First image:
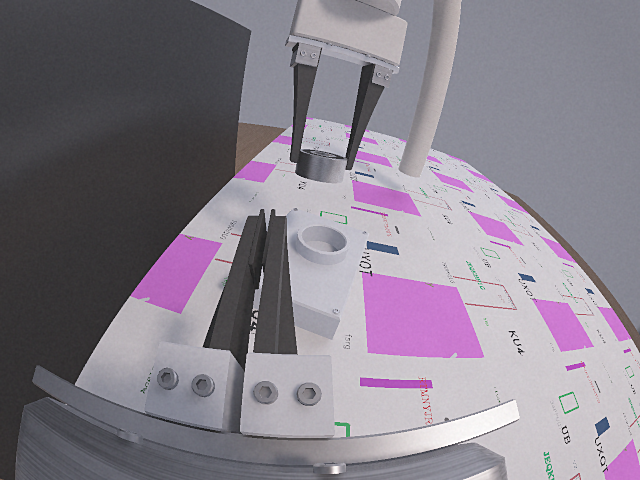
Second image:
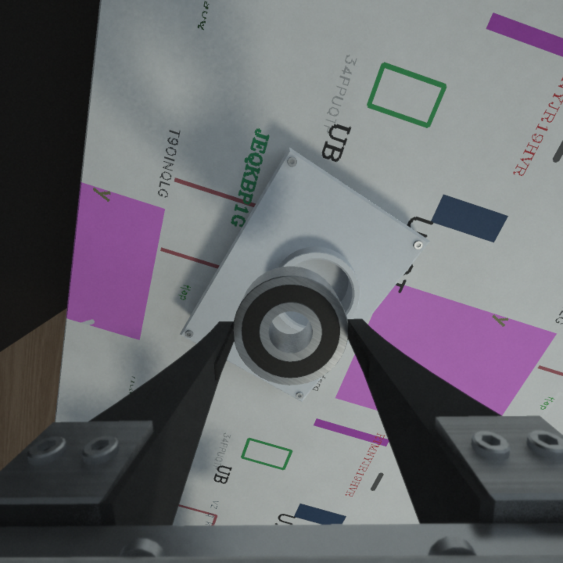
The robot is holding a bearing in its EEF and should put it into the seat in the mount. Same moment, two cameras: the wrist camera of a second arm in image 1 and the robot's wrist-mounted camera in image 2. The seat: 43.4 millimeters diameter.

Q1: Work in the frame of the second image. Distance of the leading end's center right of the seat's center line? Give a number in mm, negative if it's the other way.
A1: -13
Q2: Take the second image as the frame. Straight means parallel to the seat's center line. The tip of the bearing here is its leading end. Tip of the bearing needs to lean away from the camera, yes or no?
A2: No
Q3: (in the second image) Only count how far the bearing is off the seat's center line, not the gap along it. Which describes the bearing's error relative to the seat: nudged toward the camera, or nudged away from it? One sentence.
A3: It's nudged toward the camera.
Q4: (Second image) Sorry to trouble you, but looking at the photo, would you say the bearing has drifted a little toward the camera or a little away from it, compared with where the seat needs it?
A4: toward
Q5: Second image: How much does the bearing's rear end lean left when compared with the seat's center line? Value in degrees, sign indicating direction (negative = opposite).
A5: -2
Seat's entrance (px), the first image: [324, 237]
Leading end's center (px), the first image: [318, 176]
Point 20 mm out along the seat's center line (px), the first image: [328, 219]
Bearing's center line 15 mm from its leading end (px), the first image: [322, 159]
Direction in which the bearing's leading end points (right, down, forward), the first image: [-0.19, 0.88, 0.44]
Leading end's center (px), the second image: [290, 315]
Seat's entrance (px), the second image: [315, 295]
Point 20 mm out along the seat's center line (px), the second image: [316, 309]
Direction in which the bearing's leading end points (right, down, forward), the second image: [0.02, -0.21, 0.98]
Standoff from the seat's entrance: 57 mm
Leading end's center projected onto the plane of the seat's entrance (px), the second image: [293, 273]
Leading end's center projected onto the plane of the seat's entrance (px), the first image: [308, 229]
